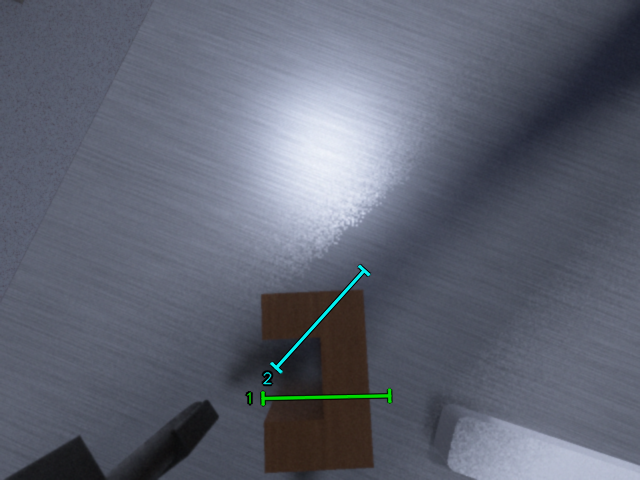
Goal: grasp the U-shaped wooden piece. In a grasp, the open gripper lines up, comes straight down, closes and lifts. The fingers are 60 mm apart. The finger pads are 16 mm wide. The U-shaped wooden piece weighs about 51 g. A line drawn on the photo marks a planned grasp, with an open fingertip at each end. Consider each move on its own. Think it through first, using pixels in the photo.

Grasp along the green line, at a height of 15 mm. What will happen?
Open fingertips: (263, 398) and (389, 395)
Way in: clear.
The fingers overlap it by 20 mm from their tips.
Width at the pads: 44 mm
Once gripped, the pads press on it head-on.
Weight: about 51 g
Center of mass: (323, 369), 15 mm horizontally from the middle of where it's gripped
The pads can hold that.
Answer: It's held firmly, and lifts cleanly.

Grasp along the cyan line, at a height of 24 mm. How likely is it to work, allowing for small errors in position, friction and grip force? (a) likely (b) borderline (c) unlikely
Open fingertips: (276, 367) and (364, 270)
Way in: clear.
The fingers overlap it by 11 mm from their tips.
Width at the pads: 41 mm
Once gripped, the pads press on it about 20° from head-on.
Weight: about 51 g
Center of mass: (323, 369), 26 mm horizontally from the middle of where it's gripped
The pads can hold that.
Answer: a
